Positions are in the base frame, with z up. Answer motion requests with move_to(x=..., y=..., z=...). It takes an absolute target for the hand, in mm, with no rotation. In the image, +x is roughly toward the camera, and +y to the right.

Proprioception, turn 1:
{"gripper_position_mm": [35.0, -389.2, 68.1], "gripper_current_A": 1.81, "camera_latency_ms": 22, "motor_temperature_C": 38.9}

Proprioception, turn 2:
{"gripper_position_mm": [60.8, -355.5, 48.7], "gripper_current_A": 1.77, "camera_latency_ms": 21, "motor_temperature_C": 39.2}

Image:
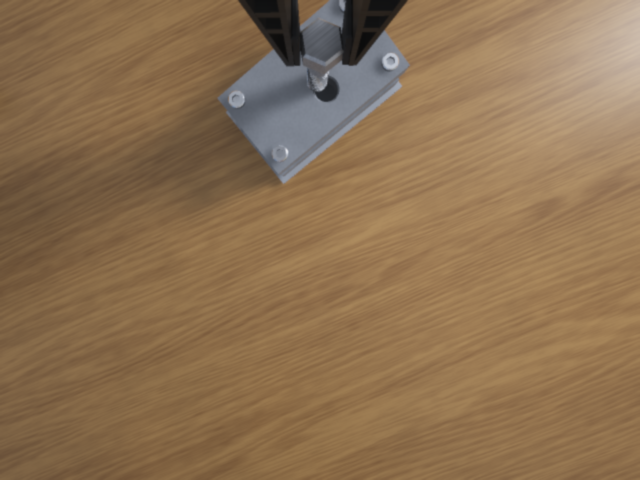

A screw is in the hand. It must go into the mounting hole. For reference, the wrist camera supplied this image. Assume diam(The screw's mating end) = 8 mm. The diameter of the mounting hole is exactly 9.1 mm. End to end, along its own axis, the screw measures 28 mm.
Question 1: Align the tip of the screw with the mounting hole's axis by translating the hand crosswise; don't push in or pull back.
move_to(x=63.6, y=-352.0, z=48.7)
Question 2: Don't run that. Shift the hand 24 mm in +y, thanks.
move_to(x=60.8, y=-331.5, z=48.7)
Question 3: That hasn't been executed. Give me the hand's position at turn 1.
[35.0, -389.2, 68.1]
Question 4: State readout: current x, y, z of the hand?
[60.8, -355.5, 48.7]
